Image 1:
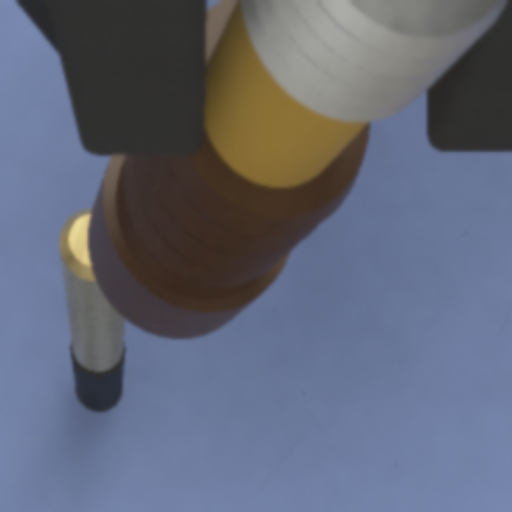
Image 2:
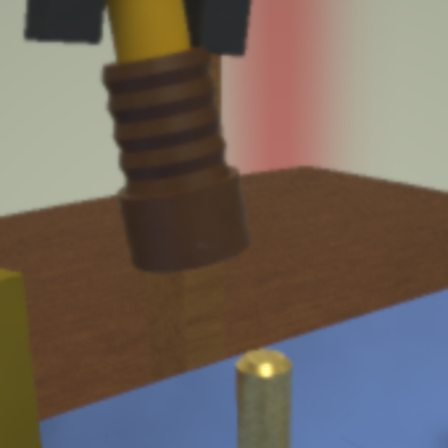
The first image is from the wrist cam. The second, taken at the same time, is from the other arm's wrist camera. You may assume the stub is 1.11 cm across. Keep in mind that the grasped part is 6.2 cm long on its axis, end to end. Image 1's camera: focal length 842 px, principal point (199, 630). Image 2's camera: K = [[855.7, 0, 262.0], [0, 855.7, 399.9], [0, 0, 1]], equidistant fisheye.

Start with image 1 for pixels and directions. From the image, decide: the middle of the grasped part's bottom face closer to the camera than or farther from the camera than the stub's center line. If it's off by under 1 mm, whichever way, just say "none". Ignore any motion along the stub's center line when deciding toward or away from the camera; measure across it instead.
closer
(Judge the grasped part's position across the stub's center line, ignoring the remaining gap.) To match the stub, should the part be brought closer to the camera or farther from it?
Farther
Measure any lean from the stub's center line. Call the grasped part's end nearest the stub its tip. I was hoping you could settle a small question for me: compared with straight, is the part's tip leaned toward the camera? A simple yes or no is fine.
No
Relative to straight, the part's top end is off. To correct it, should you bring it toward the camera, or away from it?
away
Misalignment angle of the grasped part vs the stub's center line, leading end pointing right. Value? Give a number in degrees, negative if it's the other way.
-8.8
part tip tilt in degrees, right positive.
-8.8
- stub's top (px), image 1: (95, 240)
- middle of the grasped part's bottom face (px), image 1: (174, 249)
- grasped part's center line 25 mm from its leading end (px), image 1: (231, 167)
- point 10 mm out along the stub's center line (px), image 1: (94, 211)
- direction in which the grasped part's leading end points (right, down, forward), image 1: [-0.26, -0.10, 0.96]
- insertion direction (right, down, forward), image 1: [-0.11, -0.05, 0.99]
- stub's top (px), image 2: (264, 356)
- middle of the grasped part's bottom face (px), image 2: (191, 251)
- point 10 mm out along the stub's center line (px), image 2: (264, 308)
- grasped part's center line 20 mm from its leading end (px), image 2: (171, 148)
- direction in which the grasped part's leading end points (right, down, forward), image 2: [0.15, 0.88, 0.45]
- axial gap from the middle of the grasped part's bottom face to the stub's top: 21.0 mm
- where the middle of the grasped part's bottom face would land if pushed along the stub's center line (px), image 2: (194, 355)
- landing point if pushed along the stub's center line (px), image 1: (163, 303)
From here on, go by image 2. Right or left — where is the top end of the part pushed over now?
It is pushed over to the left.
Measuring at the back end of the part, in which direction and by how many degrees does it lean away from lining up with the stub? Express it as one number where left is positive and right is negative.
+8.9°
